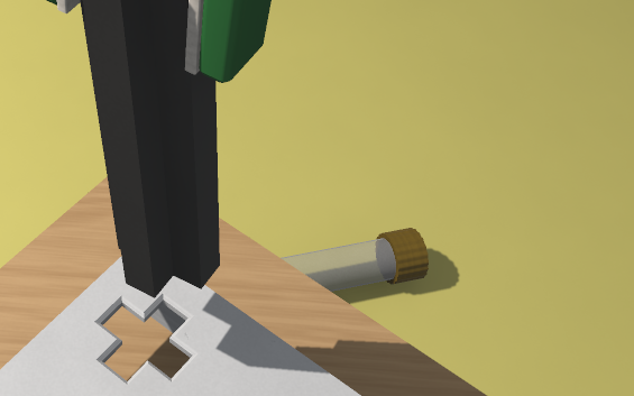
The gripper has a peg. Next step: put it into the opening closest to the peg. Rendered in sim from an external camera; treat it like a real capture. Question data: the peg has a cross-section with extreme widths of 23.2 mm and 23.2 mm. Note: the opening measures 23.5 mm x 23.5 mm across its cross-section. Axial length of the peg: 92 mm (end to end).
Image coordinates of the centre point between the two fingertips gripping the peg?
(144, 23)

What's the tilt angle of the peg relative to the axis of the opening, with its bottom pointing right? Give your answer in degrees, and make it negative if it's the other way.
5

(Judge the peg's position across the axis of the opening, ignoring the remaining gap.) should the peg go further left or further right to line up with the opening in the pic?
further left

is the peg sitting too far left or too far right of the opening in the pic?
too far right

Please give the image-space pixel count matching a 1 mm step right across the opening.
4.0

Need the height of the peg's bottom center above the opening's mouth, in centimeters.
2.28

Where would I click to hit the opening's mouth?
(145, 337)

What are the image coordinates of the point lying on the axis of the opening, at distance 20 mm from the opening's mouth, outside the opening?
(146, 294)

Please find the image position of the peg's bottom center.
(168, 259)

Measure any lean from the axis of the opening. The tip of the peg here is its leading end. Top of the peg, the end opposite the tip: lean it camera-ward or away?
Camera-ward

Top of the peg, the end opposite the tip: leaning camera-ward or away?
Away

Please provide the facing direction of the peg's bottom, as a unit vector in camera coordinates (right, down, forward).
[0.07, 0.68, 0.73]

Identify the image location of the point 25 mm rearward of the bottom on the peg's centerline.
(162, 186)

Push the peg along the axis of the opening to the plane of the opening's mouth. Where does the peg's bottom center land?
(166, 310)

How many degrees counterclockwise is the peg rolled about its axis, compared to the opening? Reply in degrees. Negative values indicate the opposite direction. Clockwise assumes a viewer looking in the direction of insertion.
6

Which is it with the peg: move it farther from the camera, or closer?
Move it closer to the camera, 8.0 mm.

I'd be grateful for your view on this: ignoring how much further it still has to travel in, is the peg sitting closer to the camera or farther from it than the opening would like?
farther
